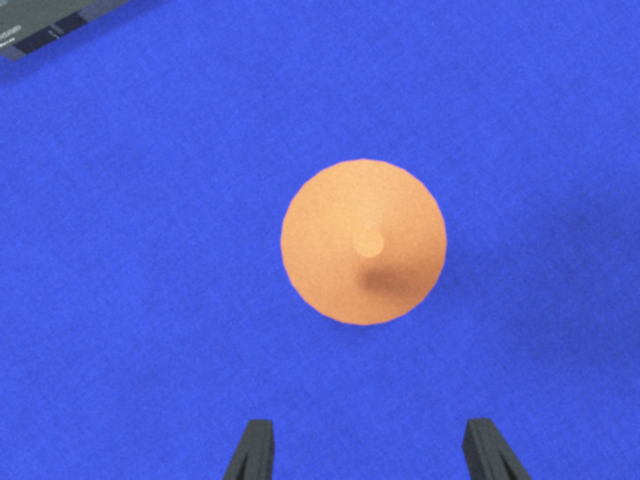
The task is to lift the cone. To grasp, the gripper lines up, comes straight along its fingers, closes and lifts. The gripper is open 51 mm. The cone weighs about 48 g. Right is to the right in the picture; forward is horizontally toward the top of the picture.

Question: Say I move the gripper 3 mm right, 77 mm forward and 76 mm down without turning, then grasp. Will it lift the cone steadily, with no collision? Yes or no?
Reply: No
